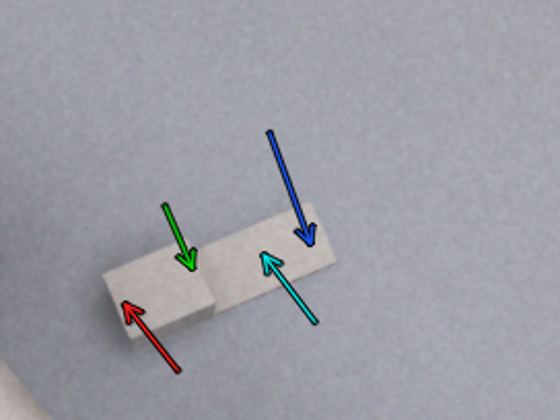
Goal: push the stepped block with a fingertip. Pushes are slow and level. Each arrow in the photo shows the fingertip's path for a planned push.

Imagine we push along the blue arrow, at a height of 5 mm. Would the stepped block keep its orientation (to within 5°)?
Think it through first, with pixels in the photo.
The push goes from (269, 132) to (310, 243).
In the photo, it goes mostly down.
The center of mass is at (184, 287). Projected to the push's height, it's at (185, 292).
The push's line passes right of the center of mass.
Pushing down, right of the center of mass, turns it clockwise.
Answer: No.
